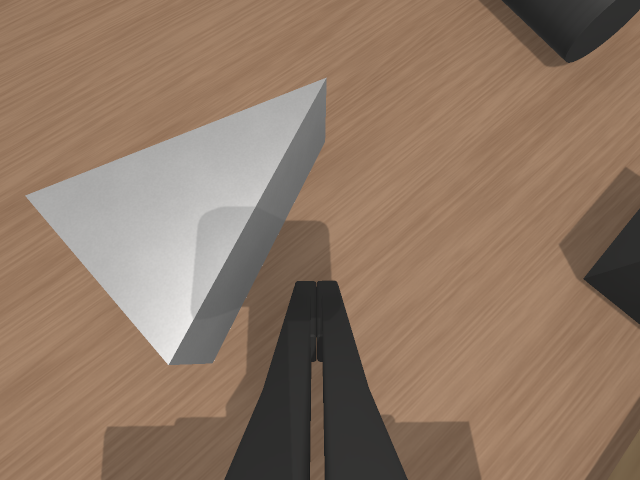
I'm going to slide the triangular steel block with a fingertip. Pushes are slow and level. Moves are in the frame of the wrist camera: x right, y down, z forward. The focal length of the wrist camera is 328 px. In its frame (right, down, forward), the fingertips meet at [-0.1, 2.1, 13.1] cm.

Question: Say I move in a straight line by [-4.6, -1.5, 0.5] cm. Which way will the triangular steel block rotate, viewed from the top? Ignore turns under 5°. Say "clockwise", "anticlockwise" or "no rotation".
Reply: clockwise

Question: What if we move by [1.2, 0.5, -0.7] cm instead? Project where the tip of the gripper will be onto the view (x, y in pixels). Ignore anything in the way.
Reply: [347, 309]
